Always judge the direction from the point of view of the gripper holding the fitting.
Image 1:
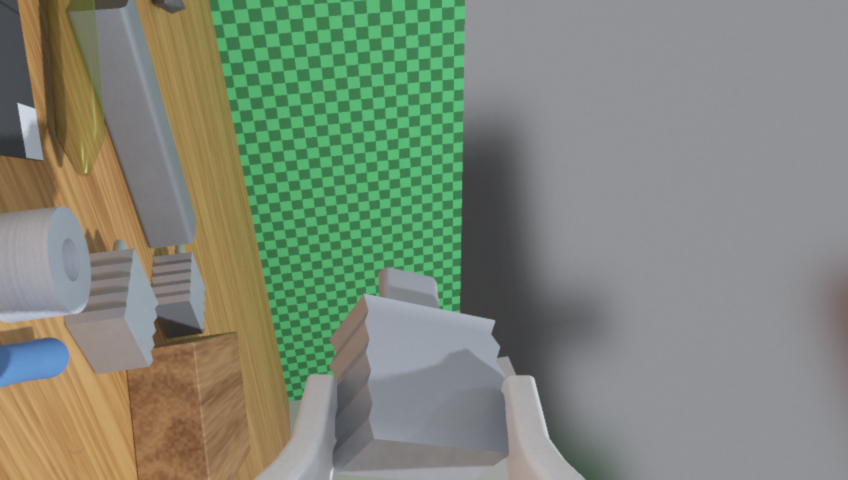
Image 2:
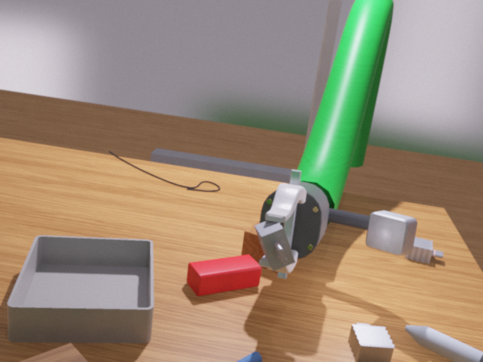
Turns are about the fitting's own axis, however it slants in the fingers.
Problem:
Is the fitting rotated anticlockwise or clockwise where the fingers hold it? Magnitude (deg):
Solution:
Clockwise, 27 degrees
